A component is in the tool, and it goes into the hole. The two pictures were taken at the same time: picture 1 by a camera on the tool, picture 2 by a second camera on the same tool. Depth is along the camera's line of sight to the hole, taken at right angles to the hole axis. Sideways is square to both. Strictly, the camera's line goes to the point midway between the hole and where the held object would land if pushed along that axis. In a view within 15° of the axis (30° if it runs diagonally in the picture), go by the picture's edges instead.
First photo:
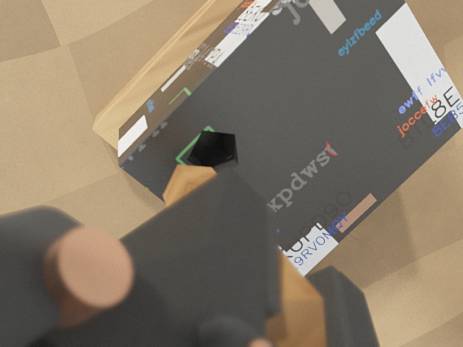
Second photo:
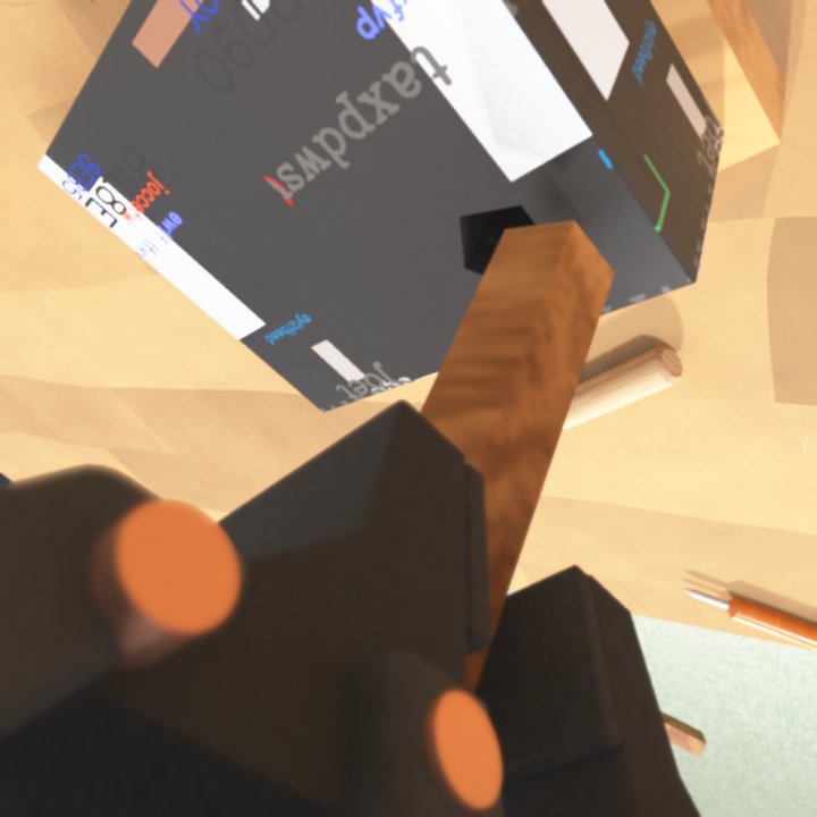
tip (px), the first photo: (191, 188)
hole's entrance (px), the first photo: (214, 154)
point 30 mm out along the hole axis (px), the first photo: (248, 203)
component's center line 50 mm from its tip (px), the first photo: (264, 314)
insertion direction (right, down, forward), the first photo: [-0.25, -0.36, 0.90]
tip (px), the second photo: (553, 263)
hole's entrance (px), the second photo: (504, 248)
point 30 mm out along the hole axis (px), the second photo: (428, 422)
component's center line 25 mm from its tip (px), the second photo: (484, 435)
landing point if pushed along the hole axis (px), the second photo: (567, 225)
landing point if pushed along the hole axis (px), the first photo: (186, 177)
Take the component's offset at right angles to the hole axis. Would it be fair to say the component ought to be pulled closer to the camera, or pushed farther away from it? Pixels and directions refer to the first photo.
pulled
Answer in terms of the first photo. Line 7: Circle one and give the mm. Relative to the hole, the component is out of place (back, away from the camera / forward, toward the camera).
Back, away from the camera, 2.1 mm
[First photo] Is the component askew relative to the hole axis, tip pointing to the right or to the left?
left
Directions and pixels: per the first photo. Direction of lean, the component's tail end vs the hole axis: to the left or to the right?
right
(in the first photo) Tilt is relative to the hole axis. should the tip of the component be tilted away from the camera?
no
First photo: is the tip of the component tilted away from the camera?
yes
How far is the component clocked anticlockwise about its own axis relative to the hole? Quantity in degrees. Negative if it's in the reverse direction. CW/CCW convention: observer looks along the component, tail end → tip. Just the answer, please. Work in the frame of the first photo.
0.0
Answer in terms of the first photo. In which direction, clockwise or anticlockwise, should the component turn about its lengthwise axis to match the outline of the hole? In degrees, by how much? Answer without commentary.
0.0°
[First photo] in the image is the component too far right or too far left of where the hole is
too far left
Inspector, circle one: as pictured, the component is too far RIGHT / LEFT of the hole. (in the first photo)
Left
